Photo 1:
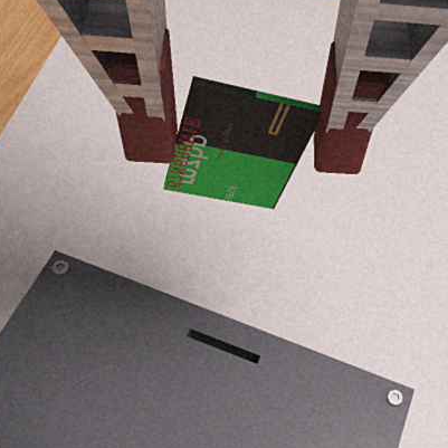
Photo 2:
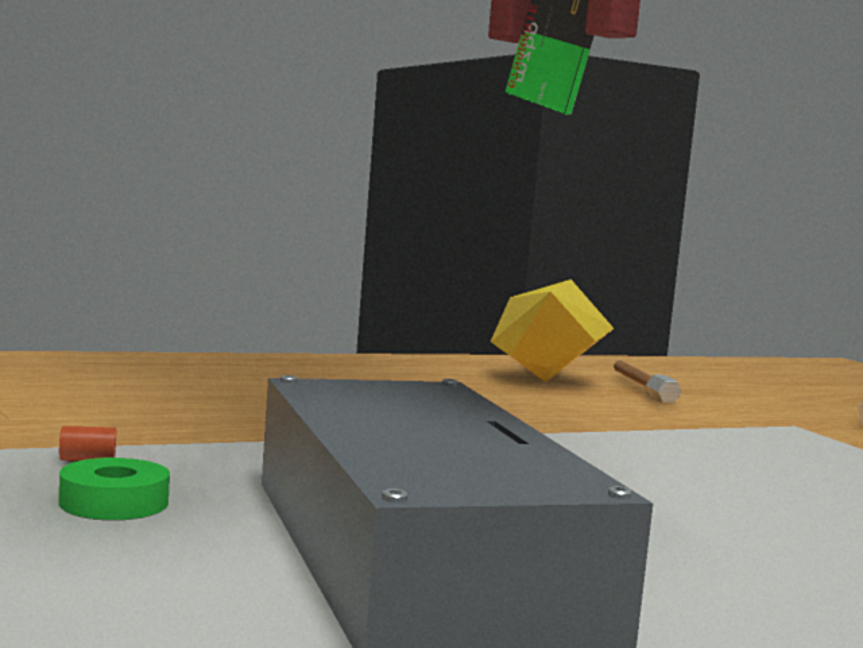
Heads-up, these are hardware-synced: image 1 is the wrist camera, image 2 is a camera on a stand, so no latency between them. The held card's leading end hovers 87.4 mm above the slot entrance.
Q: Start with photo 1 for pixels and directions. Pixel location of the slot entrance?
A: (223, 346)

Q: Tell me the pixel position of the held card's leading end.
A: (220, 196)

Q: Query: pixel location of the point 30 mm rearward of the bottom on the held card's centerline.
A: (257, 102)

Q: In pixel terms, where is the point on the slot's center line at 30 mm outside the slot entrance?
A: (223, 308)

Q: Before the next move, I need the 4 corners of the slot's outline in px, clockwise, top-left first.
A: (190, 328), (260, 355), (257, 364), (186, 336)

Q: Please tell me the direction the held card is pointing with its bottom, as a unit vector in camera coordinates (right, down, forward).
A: [-0.33, 0.52, 0.79]

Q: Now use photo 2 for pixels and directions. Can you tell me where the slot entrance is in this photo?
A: (506, 432)

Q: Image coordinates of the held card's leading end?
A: (537, 103)

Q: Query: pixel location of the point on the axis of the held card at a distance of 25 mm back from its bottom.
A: (564, 6)

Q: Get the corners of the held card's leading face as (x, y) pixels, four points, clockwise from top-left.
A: (505, 92), (511, 93), (570, 115), (565, 113)

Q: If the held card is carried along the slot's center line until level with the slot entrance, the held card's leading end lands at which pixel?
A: (505, 431)

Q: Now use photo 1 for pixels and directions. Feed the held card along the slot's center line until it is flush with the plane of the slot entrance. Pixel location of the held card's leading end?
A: (220, 344)

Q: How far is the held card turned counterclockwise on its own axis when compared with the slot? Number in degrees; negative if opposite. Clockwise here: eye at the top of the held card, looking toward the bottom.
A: 20.5

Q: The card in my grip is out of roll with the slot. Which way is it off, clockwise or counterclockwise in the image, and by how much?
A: Counterclockwise, by 20.5°.

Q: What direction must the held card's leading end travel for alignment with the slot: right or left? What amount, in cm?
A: right, 0.1 cm

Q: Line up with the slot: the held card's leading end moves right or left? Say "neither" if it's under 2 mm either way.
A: neither

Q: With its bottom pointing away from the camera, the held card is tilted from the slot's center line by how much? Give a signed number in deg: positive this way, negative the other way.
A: -2.0

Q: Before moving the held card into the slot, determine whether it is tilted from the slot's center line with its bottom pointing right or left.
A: left

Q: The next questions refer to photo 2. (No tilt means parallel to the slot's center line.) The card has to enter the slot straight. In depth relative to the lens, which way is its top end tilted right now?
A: Toward the lens

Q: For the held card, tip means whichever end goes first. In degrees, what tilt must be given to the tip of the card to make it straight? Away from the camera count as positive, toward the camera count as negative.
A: -7.5°
